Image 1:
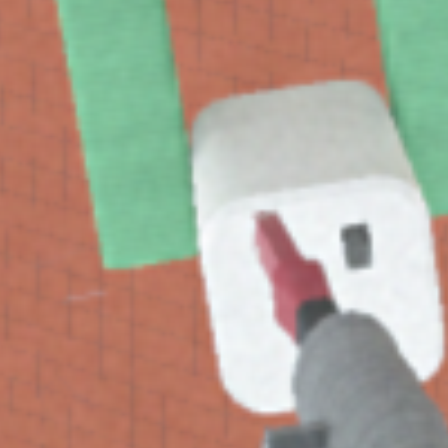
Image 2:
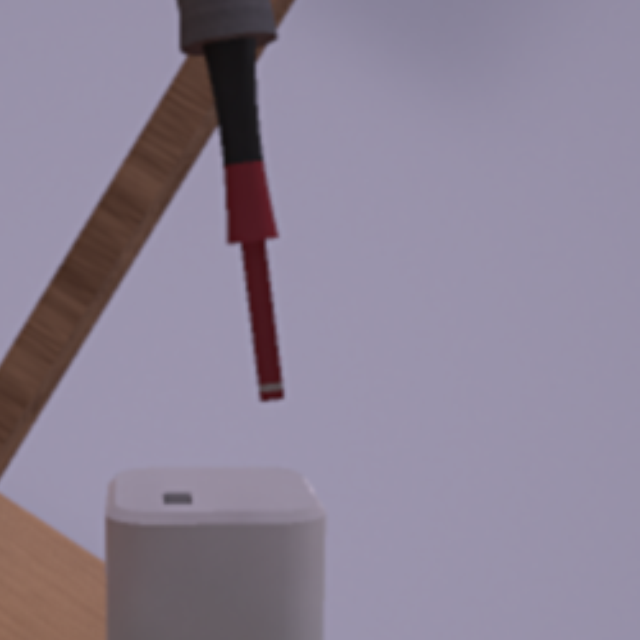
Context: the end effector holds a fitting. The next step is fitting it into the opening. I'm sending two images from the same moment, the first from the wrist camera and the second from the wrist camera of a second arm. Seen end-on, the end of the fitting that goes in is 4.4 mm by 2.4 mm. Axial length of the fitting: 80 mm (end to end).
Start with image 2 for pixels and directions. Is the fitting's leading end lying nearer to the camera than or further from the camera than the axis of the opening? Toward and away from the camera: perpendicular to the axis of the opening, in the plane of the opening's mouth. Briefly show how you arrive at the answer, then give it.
Image 2: tip at [272, 397], opening at [177, 498]
Image 1: tip at [265, 231], opening at [357, 247]
Let g be the gap along the axis, d the offset away from image 2's camera, and s the offset to the right in image 2
s ≈ 9.4 mm
In image 2 it looks 9.7 mm out along the axis: 0.97 g + 0.23 d - 0.01 s = 9.7
In image 1 it looks -3.7 mm out along the axis: 0.39 g + 0.9 d - 0.18 s = -3.7
Solving: g = 11.8 mm, d = -7.4 mm
Final answer: nearer
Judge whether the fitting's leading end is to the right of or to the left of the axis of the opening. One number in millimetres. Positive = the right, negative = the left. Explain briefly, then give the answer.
Tip at [272, 397], opening at [177, 498]
Gap along the axis ≈ 11.7 mm
Pushed straight in, it lands at [270, 516]
Its miss has a component of 93.1 px to the right
Scale that way ≈ 9.91 px/mm
Offset = 93.1 / 9.91 = 9.4 mm
Final answer: 9.4
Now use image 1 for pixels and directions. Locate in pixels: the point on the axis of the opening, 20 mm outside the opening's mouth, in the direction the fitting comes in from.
[381, 329]
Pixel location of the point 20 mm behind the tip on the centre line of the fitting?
[312, 317]
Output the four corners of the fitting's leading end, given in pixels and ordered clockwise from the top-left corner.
[251, 211], [276, 208], [279, 252], [254, 255]
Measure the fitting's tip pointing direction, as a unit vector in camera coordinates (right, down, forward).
[-0.28, -0.32, 0.91]
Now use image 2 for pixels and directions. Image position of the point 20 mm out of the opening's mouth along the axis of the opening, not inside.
[176, 305]
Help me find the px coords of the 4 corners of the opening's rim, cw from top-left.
[162, 493], [190, 493], [192, 504], [163, 504]
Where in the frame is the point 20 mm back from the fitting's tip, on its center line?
[246, 187]
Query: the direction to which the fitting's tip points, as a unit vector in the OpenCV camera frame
[0.13, 0.98, 0.17]
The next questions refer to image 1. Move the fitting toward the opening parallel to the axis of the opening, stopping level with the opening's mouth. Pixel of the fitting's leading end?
[256, 187]
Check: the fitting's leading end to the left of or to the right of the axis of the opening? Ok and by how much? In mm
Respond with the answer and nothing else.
8.2 mm left
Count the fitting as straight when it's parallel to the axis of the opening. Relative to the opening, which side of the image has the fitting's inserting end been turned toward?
Left
